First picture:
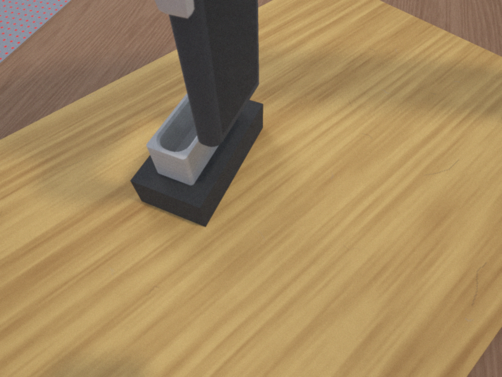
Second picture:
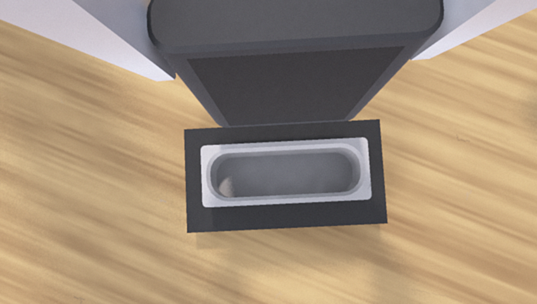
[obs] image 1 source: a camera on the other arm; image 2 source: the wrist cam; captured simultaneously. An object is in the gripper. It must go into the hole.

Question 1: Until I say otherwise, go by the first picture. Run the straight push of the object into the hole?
No. Shift the object 20.1 mm left and 15.1 mm away from the camera. Then push it straight in.
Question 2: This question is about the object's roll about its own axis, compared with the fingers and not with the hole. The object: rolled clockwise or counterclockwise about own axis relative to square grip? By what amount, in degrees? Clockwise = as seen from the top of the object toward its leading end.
1° clockwise
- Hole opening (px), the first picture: (195, 111)
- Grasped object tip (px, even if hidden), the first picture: (230, 110)
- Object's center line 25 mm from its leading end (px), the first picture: (226, 73)
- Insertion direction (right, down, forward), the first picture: [0.03, 0.56, 0.83]
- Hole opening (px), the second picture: (285, 172)
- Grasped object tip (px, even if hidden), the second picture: (285, 107)
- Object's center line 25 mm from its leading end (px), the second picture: (286, 94)
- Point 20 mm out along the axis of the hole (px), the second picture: (286, 168)
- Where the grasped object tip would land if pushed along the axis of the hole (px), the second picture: (284, 113)
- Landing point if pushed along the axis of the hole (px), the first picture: (231, 124)
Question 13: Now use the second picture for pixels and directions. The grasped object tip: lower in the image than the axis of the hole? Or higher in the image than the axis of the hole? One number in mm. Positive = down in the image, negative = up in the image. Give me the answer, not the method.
-25.2
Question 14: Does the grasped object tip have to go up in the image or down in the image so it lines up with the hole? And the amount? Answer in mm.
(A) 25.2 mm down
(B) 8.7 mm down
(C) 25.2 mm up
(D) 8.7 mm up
A
